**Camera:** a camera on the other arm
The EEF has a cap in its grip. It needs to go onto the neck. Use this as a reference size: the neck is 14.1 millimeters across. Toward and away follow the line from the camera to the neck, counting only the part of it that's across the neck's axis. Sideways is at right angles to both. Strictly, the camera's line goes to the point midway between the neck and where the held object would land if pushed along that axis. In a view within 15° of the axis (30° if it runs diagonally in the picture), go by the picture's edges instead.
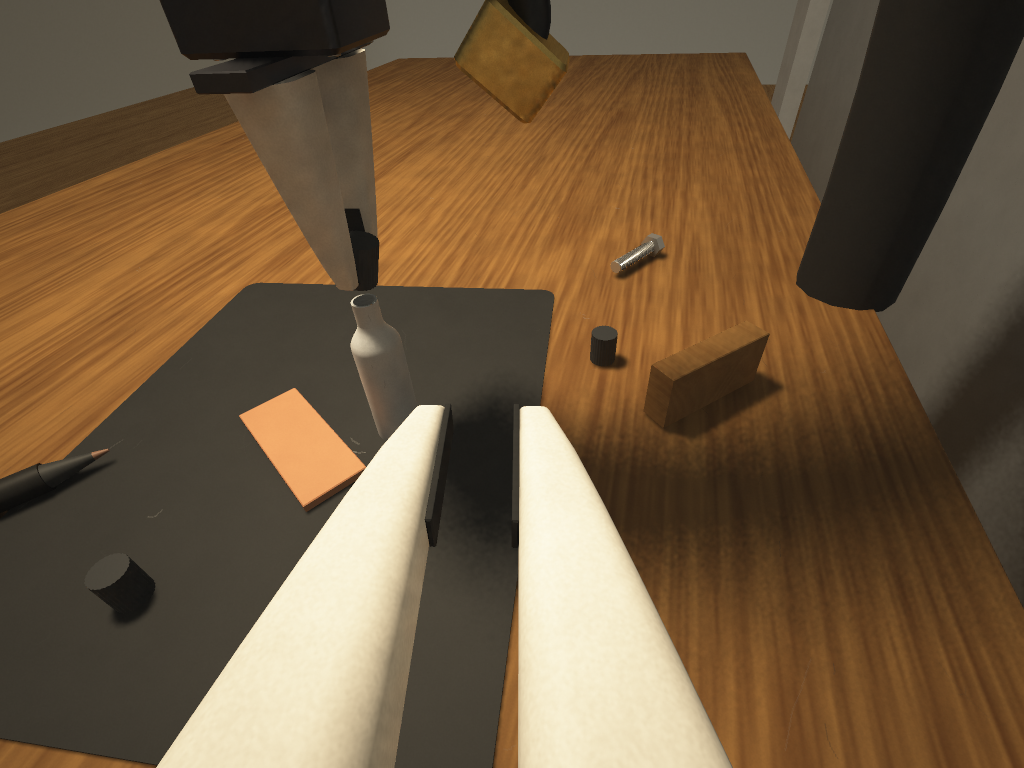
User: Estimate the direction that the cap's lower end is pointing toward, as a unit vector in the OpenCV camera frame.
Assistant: [-0.22, 0.71, 0.67]
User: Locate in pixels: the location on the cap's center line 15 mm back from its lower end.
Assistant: [359, 255]
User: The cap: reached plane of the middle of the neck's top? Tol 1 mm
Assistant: no
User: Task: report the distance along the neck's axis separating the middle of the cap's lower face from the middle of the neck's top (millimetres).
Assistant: 10.9
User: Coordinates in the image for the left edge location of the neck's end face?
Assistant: [350, 303]
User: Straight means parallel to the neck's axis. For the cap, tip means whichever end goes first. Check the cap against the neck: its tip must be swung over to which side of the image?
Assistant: Right
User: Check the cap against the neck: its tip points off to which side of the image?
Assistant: Left
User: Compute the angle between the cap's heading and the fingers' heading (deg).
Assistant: 15
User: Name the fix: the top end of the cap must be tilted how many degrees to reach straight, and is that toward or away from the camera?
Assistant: 8 degrees away from the camera
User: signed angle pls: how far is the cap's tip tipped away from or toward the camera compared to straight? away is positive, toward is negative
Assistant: +8°
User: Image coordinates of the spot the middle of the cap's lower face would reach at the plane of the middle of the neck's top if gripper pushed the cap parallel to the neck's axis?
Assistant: [364, 299]
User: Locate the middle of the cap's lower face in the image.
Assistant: [359, 280]
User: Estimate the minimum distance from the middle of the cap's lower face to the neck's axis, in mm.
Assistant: 1.2
